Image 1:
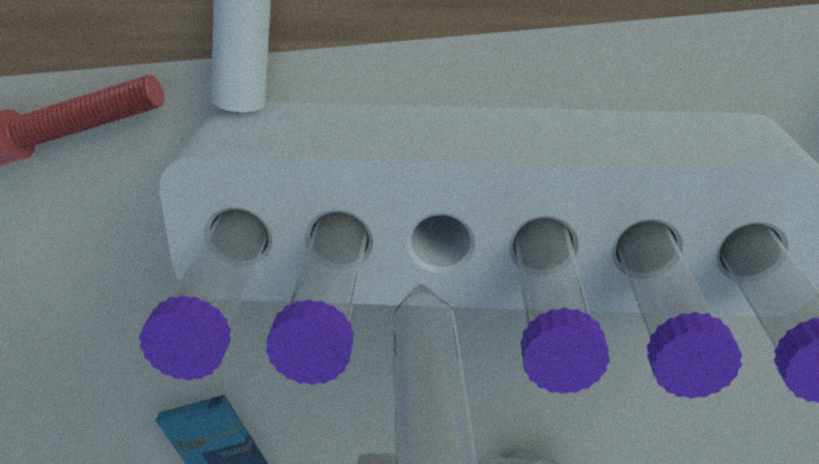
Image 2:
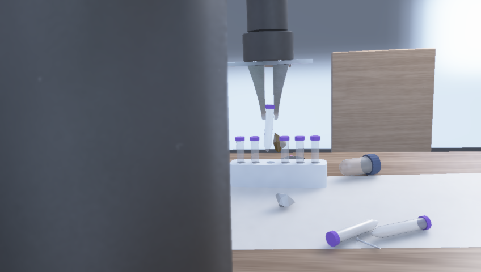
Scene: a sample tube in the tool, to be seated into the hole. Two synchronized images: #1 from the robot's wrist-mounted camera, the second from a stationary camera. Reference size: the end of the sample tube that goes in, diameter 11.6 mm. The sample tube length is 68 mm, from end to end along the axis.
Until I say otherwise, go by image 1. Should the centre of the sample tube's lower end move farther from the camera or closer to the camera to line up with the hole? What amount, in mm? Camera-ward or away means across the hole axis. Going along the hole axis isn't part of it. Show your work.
Image 1: leading end at (420, 289), hole at (440, 243)
Image 2: leading end at (267, 151), hole at (270, 162)
Let g be the gap along the axis, d the offset away from image 1's camera, and s the offset to the right in image 1
s ≈ -3.5 mm
In image 1 it looks 9.1 mm out along the axis: 0.5 g + 0.87 d + 0.02 s = 9.1
In image 2 it looks 15.6 mm out along the axis: 0.97 g - 0.24 d - 0.03 s = 15.6
Solving: g = 16.3 mm, d = 1.2 mm
Final answer: Closer, 1.2 mm
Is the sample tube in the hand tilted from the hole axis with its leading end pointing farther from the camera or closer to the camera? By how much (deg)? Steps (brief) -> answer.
Leading end at (420, 289)
30 mm back along its center line: (429, 392)
If it were straight, that would be at (412, 393)
The difference has a component of 1.6 px closer to the camera
At about 4.82 px/mm, that's 1.6 / 4.82 = 0.3 mm
Its tail end leans asin(0.3 / 30) = 1° that way, so its leading end points farther from the camera
Final answer: Farther, 1 degree
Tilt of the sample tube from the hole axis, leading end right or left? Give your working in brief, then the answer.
Leading end at (420, 289)
30 mm back along its center line: (429, 392)
If it were straight, that would be at (412, 393)
The difference has a component of 17.3 px right
At about 6.27 px/mm, that's 17.3 / 6.27 = 2.8 mm
Its tail end leans asin(2.8 / 30) = 5° that way, so its leading end points left
Final answer: Left
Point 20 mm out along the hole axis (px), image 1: (438, 296)
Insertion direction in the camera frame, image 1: [0.04, -0.49, 0.87]
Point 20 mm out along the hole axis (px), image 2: (269, 148)
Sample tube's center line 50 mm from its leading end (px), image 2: (269, 117)
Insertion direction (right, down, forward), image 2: [0.04, 0.98, 0.18]
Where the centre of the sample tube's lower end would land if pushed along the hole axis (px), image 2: (267, 162)
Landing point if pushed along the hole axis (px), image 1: (423, 247)
